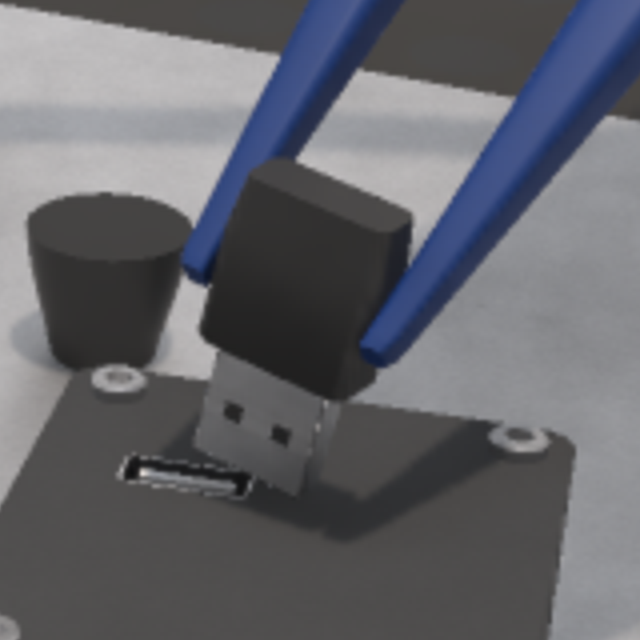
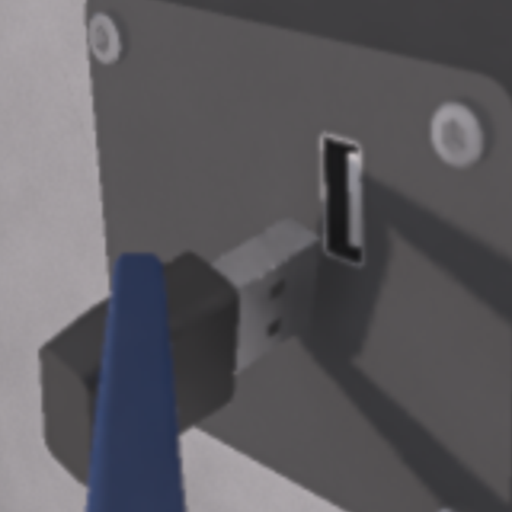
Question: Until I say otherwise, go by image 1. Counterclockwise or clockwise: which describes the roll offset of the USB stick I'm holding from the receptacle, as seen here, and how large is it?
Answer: Clockwise, 19°.
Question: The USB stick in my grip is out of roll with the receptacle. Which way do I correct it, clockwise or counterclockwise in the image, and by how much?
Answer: Counterclockwise, by 19°.
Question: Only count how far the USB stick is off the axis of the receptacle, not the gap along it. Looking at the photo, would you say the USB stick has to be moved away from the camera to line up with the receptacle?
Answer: Yes
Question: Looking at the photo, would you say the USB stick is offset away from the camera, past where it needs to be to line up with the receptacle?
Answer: No
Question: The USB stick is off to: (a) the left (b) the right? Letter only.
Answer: b
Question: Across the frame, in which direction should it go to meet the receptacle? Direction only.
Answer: left
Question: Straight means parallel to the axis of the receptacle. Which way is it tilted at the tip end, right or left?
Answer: left
